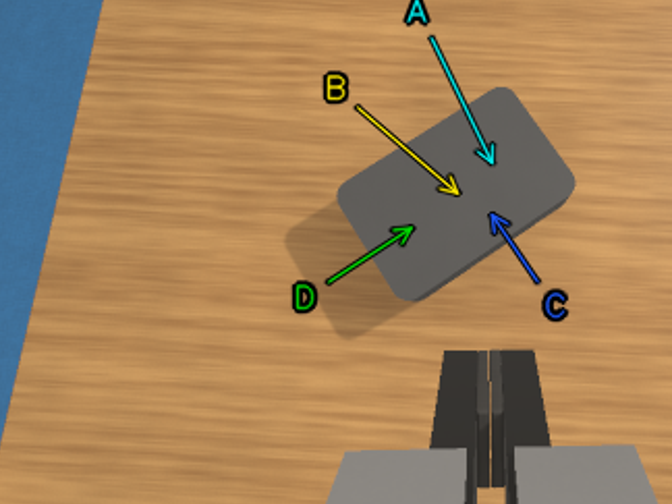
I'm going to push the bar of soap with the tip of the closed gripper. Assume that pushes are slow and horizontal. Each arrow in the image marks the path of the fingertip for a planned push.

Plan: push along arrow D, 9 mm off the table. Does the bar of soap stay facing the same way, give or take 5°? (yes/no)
yes
